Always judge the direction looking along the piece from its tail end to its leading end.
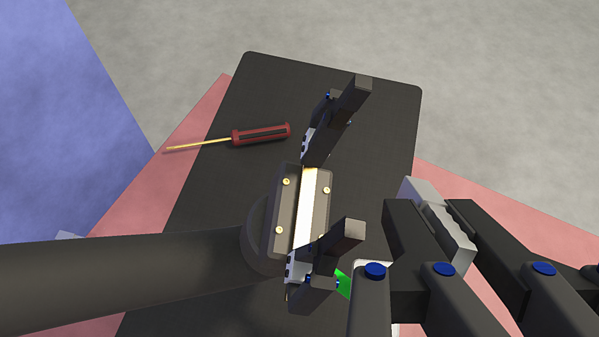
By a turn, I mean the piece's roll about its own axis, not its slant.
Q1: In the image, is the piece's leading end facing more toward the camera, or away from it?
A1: away
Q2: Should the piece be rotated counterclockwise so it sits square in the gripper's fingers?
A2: yes
